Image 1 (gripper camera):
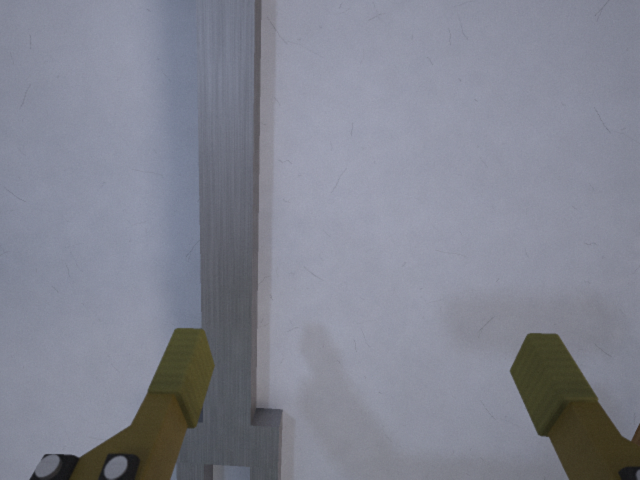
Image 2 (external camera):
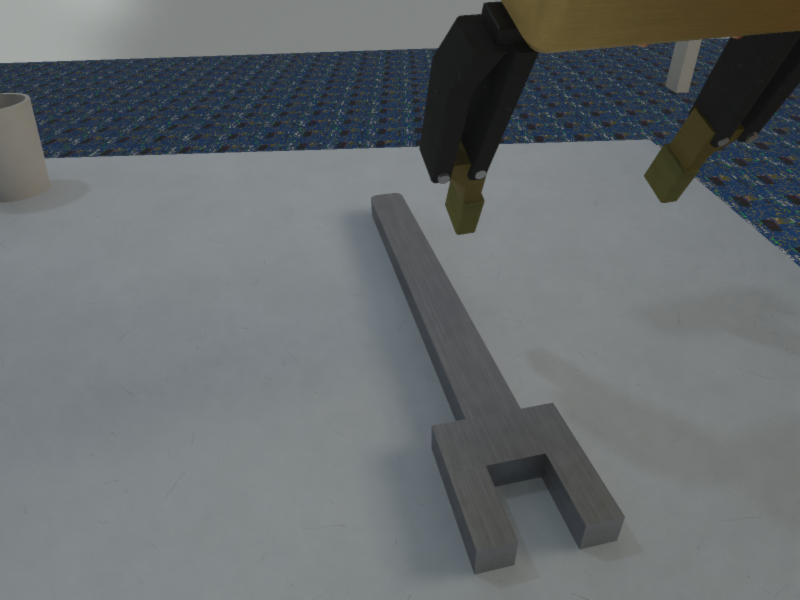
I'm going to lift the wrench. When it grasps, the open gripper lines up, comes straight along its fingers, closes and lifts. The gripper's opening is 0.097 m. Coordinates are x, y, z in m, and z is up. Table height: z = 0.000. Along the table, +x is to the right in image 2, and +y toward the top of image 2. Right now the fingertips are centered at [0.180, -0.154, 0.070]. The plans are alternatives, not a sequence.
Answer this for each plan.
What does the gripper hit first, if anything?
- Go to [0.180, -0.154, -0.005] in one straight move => The wrench
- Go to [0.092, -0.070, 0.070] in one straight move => Nothing
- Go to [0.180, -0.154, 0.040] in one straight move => Nothing
